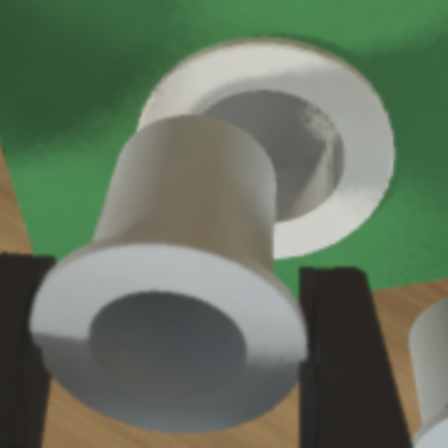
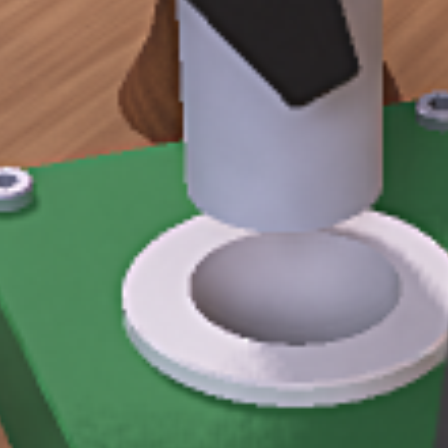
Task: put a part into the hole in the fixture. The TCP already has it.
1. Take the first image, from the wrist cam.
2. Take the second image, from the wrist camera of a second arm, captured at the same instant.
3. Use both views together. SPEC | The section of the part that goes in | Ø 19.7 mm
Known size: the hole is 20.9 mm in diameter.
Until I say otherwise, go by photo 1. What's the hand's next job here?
Move the part 8 mm to the right. Then push it straight in.
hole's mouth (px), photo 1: [264, 159]
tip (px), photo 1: [195, 181]
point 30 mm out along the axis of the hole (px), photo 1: [257, 301]
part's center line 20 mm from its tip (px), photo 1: [178, 281]
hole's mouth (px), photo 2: [295, 285]
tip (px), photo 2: [285, 181]
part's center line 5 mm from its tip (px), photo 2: [284, 137]
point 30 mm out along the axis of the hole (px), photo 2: [298, 9]
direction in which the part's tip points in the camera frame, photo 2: [0.00, 0.88, 0.47]
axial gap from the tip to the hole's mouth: 7 mm
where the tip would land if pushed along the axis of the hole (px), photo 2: [284, 241]
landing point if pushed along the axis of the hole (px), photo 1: [200, 153]
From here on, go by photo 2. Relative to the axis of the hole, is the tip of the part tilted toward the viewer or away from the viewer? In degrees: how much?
0°
